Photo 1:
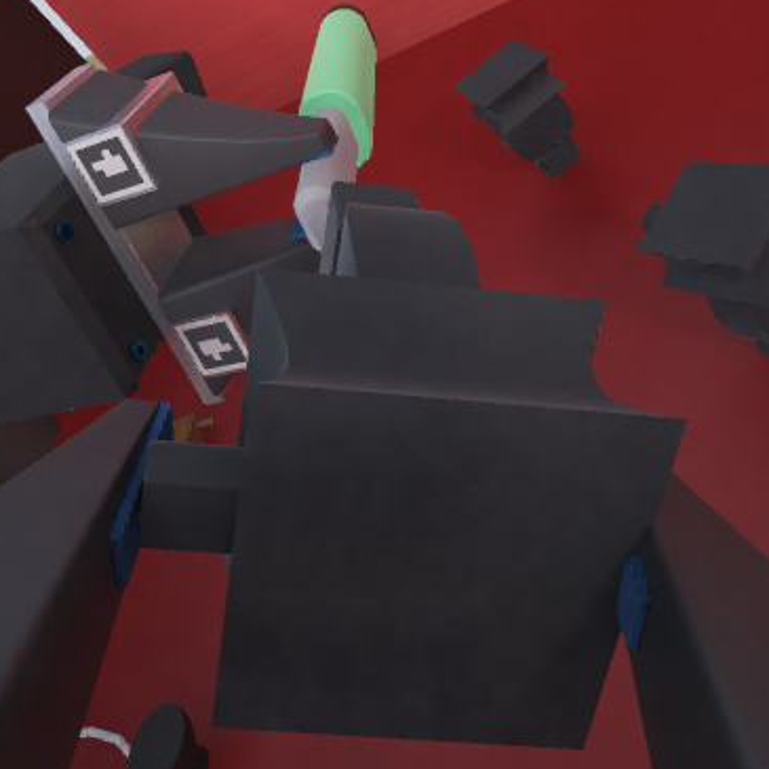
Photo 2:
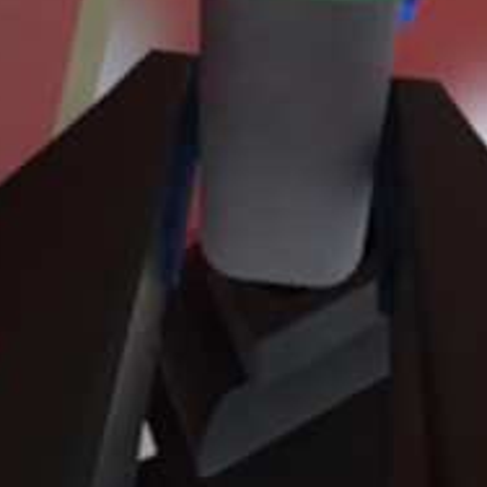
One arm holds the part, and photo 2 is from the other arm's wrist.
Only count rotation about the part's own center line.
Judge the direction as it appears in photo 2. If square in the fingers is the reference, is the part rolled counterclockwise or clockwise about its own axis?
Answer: counterclockwise

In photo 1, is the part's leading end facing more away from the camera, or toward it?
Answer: away

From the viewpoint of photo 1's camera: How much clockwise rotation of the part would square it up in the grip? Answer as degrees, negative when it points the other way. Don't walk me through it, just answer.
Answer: -6
